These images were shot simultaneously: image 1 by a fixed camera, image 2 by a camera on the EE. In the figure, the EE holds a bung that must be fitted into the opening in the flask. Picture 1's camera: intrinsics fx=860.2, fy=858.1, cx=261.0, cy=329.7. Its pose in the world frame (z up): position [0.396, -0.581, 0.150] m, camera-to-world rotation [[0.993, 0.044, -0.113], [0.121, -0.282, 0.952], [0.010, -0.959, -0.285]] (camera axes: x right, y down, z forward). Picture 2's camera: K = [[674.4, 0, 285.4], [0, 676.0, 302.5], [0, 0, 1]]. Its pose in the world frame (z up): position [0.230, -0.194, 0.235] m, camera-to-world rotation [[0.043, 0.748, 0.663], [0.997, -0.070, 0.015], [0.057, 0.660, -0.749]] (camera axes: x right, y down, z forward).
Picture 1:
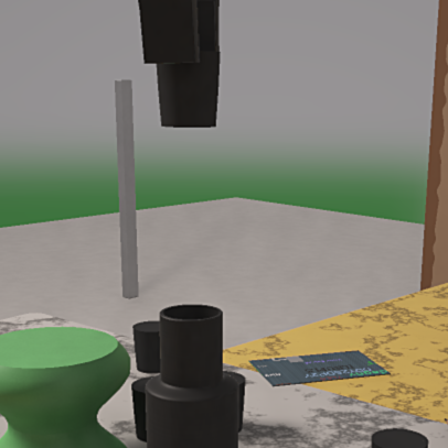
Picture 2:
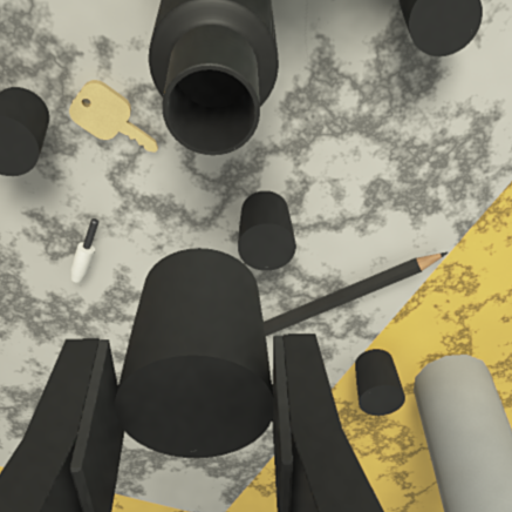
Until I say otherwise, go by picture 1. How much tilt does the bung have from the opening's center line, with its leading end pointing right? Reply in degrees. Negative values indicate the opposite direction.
-0.2

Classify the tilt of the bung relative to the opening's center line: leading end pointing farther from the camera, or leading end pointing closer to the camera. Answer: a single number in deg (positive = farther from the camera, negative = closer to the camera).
-0.1
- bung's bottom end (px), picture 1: (188, 126)
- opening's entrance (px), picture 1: (191, 312)
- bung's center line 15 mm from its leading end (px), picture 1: (188, 89)
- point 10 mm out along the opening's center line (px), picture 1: (190, 290)
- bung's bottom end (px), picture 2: (201, 294)
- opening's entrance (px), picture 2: (211, 112)
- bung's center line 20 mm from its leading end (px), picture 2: (197, 365)
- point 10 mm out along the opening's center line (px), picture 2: (210, 128)
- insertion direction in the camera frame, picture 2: [-0.06, -0.66, 0.75]
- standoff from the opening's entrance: 82.7 mm
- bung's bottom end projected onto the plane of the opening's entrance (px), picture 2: (211, 112)
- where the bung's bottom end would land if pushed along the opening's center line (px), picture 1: (191, 312)
